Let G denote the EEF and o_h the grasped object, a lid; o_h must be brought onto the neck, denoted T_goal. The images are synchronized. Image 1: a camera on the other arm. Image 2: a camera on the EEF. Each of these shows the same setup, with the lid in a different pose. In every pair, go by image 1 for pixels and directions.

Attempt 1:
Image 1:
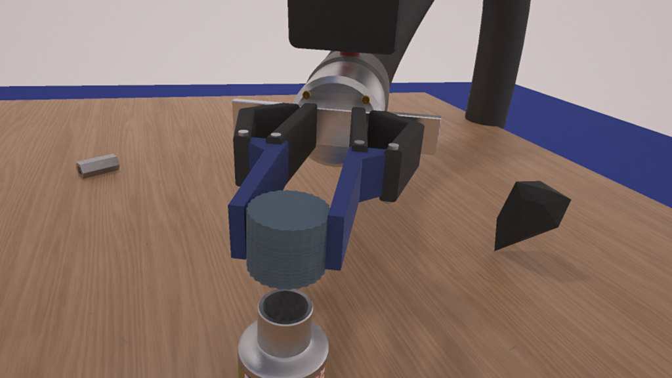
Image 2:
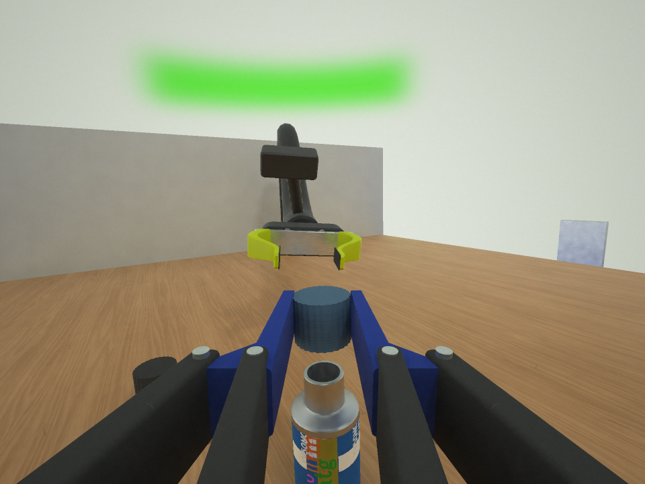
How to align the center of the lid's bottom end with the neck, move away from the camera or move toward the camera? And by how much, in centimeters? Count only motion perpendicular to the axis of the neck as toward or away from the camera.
toward, 0.03 cm
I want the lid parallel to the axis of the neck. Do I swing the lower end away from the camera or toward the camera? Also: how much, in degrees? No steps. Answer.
away, 0.1°
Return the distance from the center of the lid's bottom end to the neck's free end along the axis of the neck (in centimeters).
1.82 cm

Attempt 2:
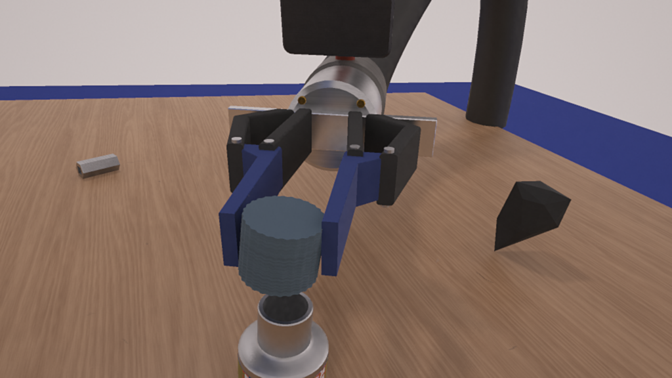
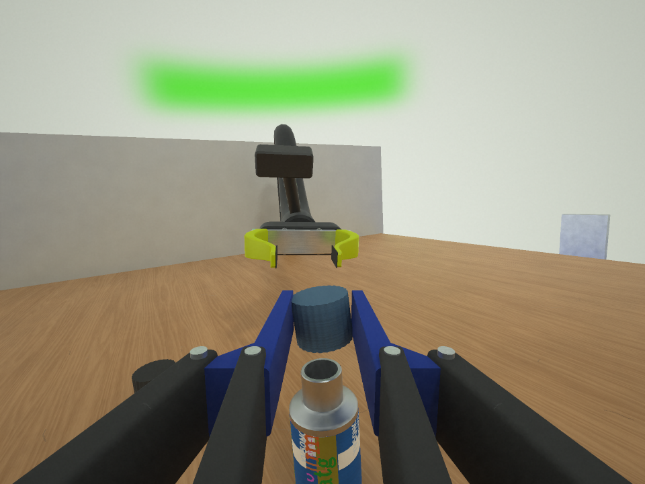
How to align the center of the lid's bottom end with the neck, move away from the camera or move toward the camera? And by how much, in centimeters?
away, 0.02 cm
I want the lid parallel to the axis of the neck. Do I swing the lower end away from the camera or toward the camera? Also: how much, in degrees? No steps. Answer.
toward, 1.1°
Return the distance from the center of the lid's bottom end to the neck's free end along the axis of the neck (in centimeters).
1.60 cm

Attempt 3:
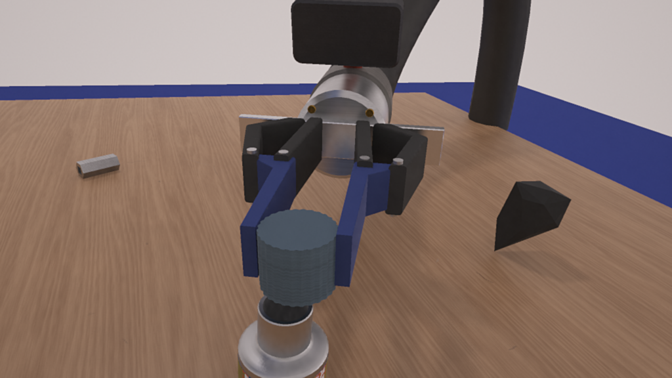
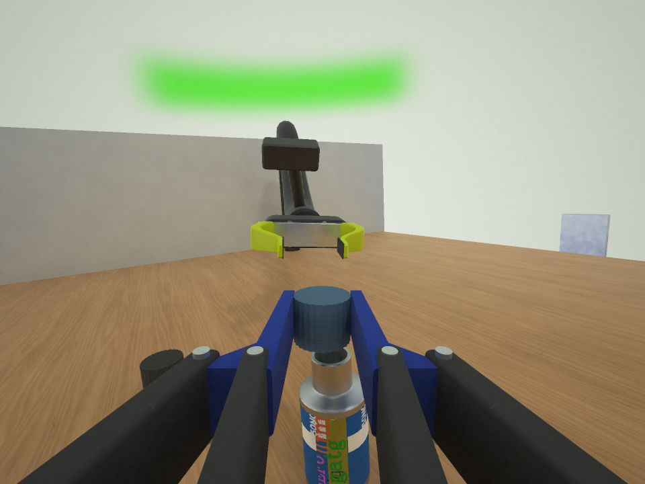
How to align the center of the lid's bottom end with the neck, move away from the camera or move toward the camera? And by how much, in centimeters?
toward, 0.15 cm
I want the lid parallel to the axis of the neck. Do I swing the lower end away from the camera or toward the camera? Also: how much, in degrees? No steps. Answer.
away, 0.6°
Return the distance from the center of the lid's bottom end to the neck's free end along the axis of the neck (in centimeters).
1.01 cm
